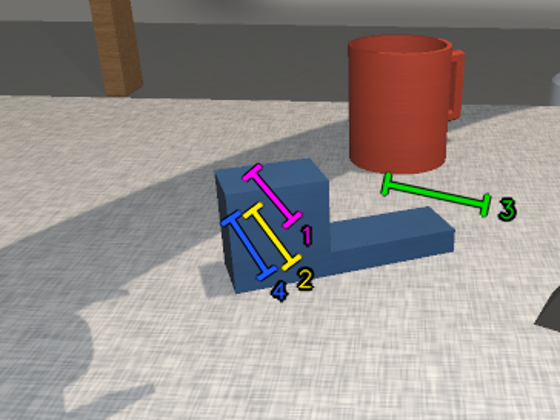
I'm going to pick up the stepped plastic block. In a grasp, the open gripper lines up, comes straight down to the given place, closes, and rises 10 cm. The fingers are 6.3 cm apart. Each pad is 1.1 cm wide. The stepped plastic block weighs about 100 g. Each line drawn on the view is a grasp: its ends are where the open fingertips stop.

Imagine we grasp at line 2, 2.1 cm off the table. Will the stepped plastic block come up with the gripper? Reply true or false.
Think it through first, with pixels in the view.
Open fingertips: [252, 210] and [291, 262]
Way in: clear.
The fingers overlap it by 3.2 cm from their tips.
Width at the pads: 3.2 cm
Once gripped, the pads press on it about 5° from head-on.
Weight: about 100 g
Center of mass: [305, 228], 1.8 cm horizontally from the middle of where it's gripped
The pads can hold that.
Answer: true
